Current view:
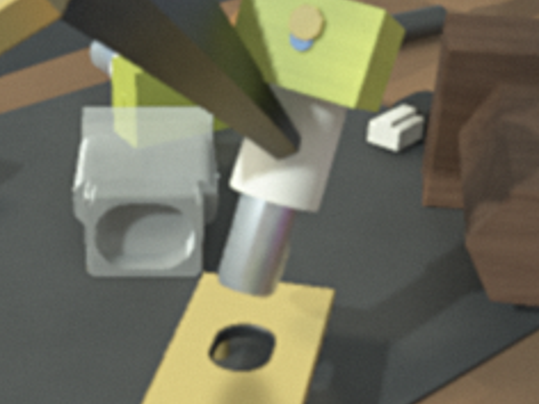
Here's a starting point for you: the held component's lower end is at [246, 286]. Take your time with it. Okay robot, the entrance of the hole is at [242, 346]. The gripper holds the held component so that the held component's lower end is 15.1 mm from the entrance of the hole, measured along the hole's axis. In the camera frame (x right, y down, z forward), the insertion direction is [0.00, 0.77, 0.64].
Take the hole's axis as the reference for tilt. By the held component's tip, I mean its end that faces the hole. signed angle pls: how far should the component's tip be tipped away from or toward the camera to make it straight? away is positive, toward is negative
+19.1°
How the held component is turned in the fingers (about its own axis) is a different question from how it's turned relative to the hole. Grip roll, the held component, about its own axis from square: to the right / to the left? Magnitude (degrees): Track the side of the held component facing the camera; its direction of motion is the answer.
left, 13.4°
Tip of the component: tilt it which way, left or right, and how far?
14.1° to the right
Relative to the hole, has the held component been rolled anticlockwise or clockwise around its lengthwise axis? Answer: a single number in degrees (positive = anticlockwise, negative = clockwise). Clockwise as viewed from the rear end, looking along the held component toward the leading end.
-5.0
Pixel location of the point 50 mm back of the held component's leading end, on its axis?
[321, 40]
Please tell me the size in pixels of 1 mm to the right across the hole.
4.6
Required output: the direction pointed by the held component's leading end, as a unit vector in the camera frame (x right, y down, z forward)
[-0.27, 0.89, 0.36]
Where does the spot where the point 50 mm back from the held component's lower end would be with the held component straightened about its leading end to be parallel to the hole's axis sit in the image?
[258, 44]
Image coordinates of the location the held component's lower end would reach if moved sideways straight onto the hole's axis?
[245, 286]
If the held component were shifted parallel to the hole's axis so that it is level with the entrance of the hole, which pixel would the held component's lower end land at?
[243, 347]
